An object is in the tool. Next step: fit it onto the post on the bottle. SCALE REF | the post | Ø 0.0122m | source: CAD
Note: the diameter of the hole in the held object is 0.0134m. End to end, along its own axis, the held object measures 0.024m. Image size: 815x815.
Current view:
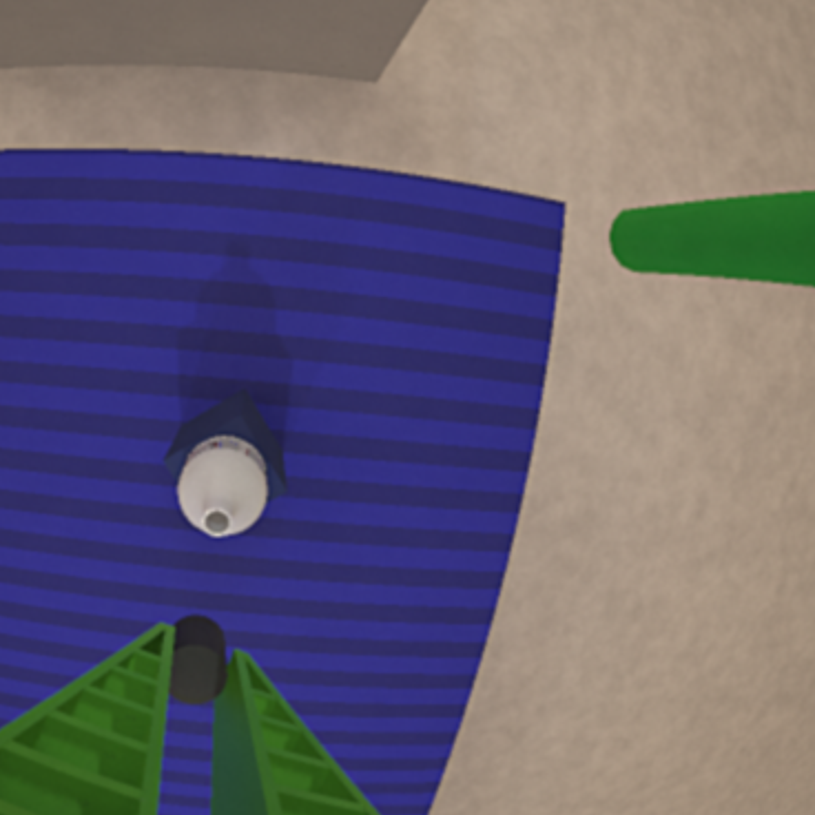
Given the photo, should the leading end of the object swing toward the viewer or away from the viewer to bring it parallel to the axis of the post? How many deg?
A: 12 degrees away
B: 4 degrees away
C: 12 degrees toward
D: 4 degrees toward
C
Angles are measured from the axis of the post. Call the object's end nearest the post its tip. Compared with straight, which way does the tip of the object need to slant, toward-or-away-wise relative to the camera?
Toward the camera
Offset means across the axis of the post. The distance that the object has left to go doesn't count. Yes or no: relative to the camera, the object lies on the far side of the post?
Yes
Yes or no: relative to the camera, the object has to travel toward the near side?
Yes
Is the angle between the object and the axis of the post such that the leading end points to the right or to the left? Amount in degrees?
2 degrees left
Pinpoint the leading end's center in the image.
(196, 641)
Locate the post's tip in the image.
(217, 522)
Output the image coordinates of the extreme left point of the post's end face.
(202, 519)
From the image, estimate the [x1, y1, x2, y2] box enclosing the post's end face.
[202, 508, 232, 536]
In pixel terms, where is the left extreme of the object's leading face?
(167, 636)
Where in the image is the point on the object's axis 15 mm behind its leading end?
(194, 662)
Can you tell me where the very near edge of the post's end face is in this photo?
(219, 508)
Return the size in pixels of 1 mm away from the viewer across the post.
2.3
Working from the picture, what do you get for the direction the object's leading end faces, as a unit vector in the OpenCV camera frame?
[-0.05, -0.03, 1.00]
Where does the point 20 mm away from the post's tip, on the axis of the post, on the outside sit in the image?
(213, 542)
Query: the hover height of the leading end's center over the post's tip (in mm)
81.4
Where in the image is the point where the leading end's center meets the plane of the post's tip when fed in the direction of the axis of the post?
(215, 530)
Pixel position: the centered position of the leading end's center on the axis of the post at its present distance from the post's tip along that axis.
(197, 630)
